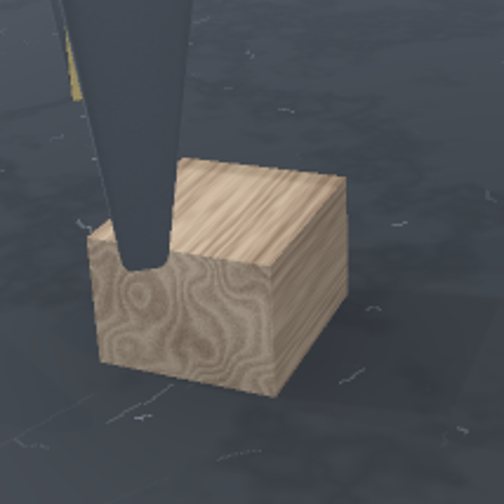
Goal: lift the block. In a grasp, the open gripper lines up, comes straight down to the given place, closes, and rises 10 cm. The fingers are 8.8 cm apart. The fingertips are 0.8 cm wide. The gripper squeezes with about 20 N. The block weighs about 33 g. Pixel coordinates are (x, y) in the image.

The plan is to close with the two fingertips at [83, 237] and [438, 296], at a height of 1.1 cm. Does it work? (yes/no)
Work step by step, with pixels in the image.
Way in: clear.
The fingers overlap it by 1.9 cm from their tips.
Width at the pads: 4.0 cm
Once gripped, the pads press on it head-on.
Weight: about 33 g
Center of mass: [225, 267], 0.9 cm horizontally from the middle of where it's gripped
The pads can hold that.
Answer: yes
